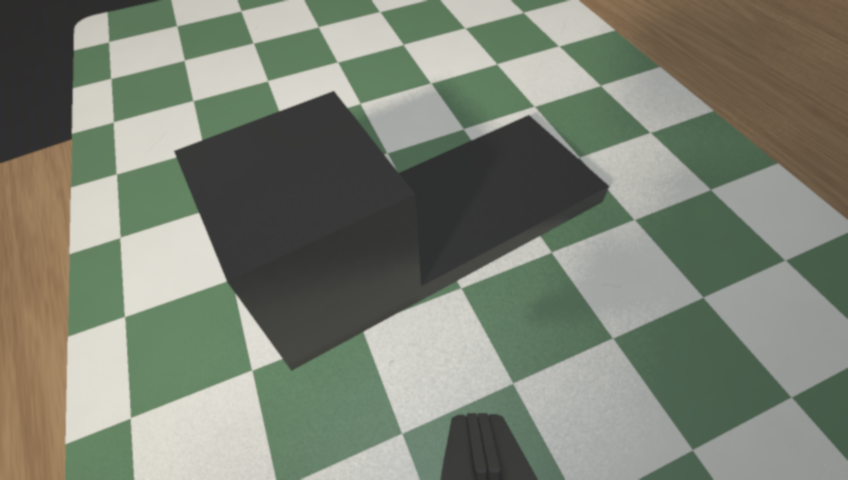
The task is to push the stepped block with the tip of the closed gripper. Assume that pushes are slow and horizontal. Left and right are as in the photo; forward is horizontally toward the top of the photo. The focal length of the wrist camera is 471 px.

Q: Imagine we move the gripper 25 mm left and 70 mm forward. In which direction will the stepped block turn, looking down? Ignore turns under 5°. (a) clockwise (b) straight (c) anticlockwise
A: c
